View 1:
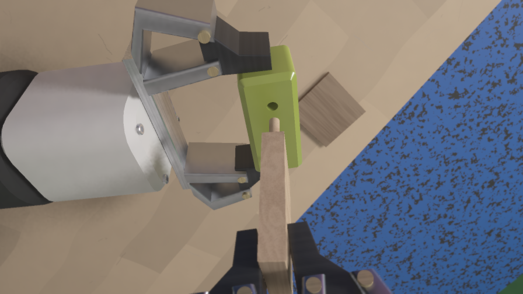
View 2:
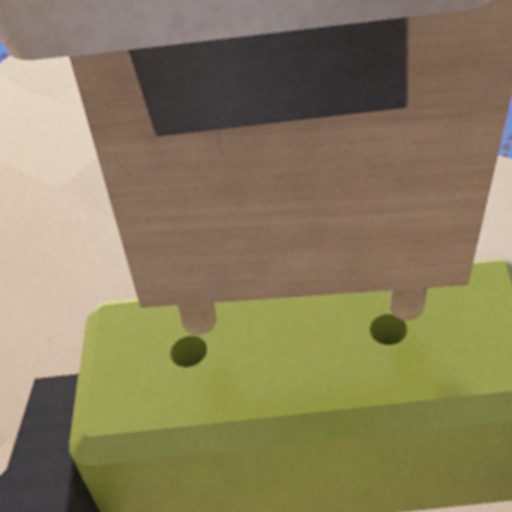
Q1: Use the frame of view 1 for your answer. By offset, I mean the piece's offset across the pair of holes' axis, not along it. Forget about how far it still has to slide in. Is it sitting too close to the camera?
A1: No
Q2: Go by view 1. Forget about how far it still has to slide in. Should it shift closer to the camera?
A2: Yes
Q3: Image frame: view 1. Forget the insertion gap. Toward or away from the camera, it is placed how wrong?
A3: Too far away from the camera
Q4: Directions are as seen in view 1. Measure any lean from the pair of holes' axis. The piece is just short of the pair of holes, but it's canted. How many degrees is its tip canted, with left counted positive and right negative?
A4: -7°
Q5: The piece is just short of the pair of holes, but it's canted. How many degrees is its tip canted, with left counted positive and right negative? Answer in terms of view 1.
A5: -7°
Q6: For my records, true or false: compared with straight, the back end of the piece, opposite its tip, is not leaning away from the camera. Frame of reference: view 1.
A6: False
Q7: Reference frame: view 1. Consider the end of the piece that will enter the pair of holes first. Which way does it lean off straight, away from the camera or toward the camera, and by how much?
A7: Toward the camera, 4°
